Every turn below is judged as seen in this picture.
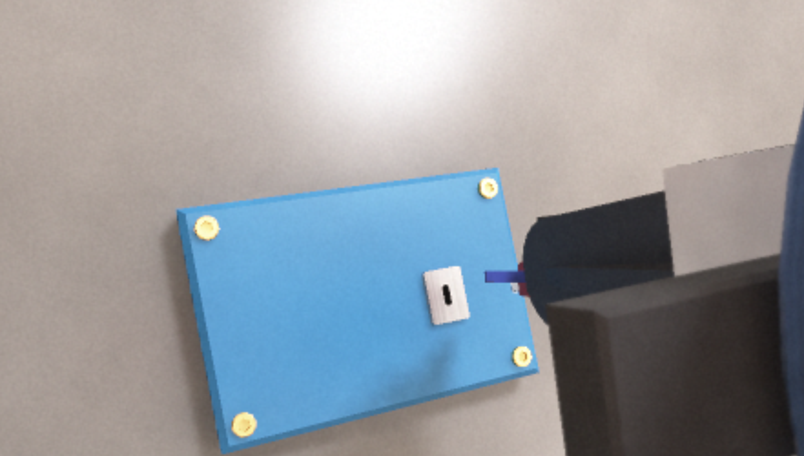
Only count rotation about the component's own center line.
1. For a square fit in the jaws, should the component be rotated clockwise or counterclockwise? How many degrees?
11° counterclockwise
